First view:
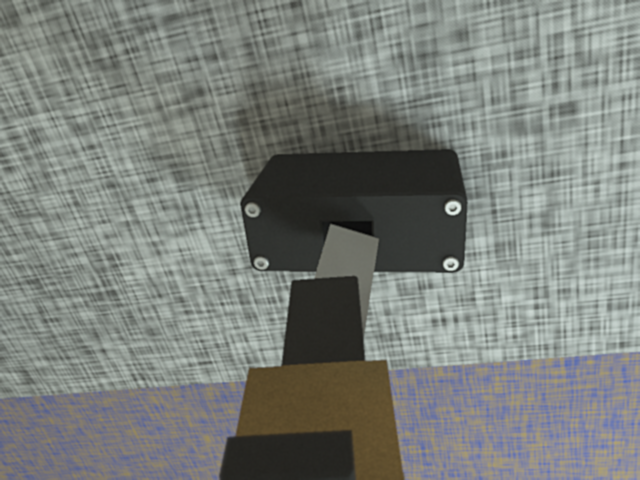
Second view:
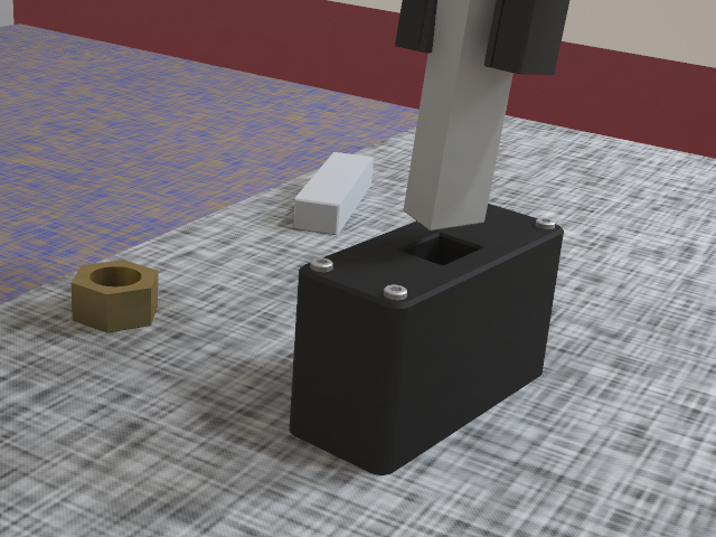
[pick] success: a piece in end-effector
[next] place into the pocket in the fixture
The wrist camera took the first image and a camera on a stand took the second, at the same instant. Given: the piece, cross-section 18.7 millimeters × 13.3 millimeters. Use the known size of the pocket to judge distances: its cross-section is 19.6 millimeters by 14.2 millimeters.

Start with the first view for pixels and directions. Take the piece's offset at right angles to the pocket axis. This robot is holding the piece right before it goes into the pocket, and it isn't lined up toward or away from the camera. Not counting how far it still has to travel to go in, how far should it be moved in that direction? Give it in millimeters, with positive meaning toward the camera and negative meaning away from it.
-2 mm
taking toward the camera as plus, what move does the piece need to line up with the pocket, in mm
-2 mm
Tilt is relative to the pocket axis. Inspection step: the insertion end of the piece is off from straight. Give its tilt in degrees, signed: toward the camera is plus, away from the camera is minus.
5°
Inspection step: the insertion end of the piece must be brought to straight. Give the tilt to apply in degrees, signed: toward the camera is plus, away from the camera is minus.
-5°
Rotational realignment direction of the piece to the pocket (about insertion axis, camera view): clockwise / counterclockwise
counterclockwise
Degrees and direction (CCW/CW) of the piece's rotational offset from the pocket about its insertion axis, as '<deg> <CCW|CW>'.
20 CW
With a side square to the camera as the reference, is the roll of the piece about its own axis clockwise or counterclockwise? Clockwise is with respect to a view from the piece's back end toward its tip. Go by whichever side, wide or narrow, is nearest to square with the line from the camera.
clockwise
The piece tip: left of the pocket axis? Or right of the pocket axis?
right
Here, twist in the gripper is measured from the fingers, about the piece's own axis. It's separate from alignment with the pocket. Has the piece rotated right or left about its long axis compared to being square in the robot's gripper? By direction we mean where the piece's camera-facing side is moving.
right
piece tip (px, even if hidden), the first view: x=350, y=244
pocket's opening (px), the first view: x=347, y=238
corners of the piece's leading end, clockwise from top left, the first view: x=332, y=225, x=376, y=238, x=367, y=263, x=324, y=250
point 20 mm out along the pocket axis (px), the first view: x=341, y=264
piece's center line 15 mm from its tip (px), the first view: x=344, y=267
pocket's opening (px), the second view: x=441, y=248
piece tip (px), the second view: x=443, y=218
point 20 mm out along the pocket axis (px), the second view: x=448, y=180
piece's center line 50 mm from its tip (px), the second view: x=474, y=44
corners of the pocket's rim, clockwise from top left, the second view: x=400, y=249, x=439, y=233, x=481, y=246, x=442, y=264
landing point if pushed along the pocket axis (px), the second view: x=440, y=245
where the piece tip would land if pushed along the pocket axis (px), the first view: x=352, y=234
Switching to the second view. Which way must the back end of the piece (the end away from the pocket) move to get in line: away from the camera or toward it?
Away from the camera
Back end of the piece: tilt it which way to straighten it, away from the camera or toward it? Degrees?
Away from the camera, 4°
